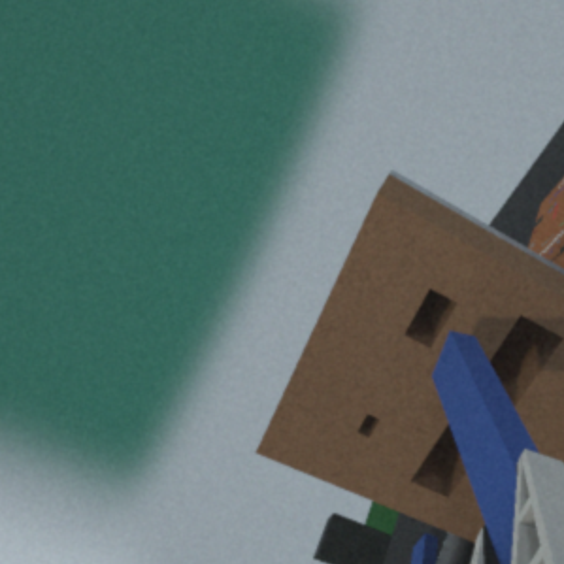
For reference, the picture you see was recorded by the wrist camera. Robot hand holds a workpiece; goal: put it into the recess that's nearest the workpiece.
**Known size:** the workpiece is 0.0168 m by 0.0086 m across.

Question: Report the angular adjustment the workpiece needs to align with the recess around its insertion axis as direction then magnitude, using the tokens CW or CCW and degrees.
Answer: CW 9
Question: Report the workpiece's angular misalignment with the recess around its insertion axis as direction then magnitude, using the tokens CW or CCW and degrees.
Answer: CCW 9
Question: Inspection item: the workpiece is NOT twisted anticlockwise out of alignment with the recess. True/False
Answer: False
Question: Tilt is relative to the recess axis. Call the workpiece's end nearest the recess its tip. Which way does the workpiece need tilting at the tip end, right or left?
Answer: Right
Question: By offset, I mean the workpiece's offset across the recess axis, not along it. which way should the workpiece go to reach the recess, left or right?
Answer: left
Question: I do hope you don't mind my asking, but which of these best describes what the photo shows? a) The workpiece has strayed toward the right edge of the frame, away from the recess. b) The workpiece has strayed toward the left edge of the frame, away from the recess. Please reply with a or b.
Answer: a
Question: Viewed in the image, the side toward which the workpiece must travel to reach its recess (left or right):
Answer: Left
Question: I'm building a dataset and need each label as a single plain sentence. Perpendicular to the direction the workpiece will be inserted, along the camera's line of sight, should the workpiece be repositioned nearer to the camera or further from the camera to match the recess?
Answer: It should be repositioned nearer to the camera.
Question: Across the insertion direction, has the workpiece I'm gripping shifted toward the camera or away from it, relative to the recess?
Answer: It has shifted away from the camera.
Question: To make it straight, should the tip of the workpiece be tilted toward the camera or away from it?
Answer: The tip should be tilted 5° away from the camera.
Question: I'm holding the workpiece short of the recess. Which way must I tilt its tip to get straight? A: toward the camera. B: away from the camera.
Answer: B
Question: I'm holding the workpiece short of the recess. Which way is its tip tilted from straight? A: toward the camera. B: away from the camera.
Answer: A
